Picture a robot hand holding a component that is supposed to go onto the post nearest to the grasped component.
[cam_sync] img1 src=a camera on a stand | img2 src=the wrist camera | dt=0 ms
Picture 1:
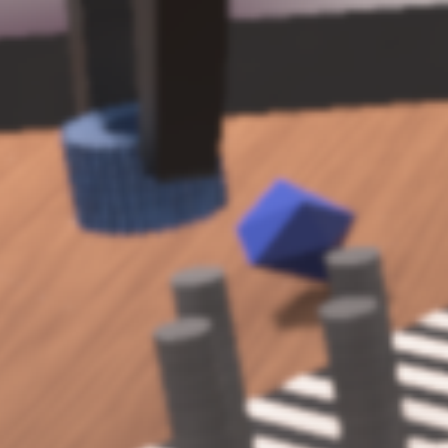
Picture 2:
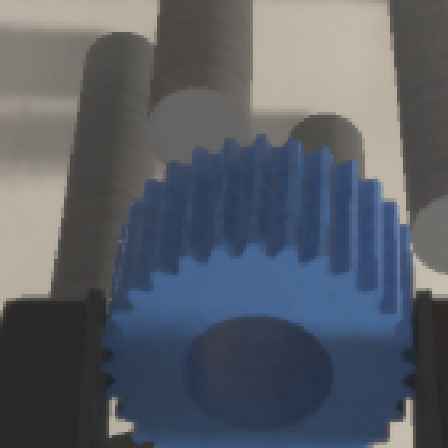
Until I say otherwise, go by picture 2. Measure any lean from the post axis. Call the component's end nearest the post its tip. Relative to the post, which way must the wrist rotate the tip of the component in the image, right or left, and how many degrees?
Left, 2 degrees
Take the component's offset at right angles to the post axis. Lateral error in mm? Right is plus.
7 mm
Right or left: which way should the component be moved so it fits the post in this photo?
left
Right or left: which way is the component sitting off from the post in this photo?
right
